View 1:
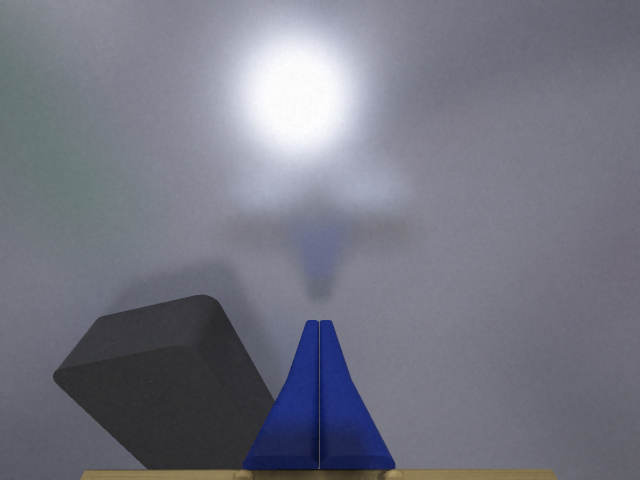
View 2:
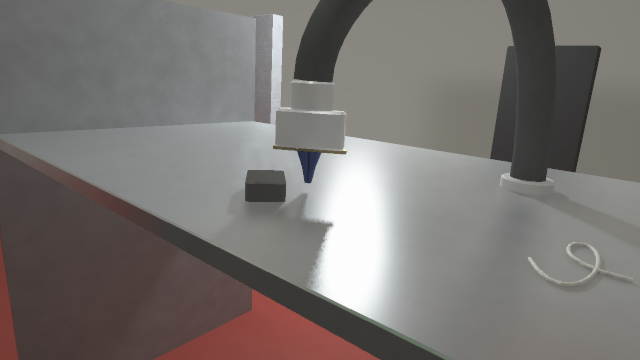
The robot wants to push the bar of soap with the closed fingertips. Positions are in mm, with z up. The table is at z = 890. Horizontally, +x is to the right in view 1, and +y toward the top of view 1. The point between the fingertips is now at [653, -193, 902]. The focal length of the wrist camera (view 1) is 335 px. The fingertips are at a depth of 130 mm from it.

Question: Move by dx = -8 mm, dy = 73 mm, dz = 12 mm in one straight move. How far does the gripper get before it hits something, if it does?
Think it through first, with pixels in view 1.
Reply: Path of the gripper's tip: [319, 332] to [285, 157]
Height above the table: 12 mm to 24 mm
Nothing is in the way.
Answer: All the way
